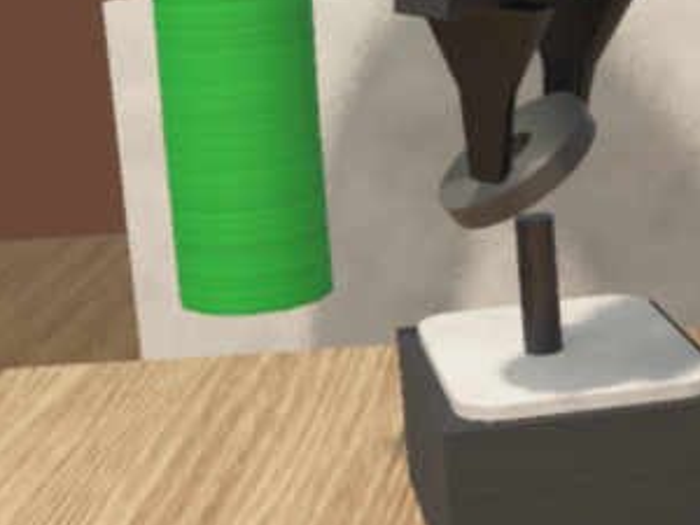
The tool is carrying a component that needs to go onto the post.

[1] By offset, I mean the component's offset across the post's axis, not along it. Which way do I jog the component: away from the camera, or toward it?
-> away

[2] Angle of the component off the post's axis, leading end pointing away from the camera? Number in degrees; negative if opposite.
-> 16

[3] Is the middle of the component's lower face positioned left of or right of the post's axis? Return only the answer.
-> left

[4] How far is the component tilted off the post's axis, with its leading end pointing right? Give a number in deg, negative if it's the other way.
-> 30

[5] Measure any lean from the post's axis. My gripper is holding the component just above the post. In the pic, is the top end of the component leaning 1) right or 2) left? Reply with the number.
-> 2
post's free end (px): [533, 216]
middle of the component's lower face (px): [524, 170]
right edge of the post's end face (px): [553, 215]
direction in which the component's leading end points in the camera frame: [0.55, 0.74, 0.39]
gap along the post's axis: 24 mm
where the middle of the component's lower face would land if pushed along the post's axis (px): [531, 257]
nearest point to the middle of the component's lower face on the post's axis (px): [528, 138]
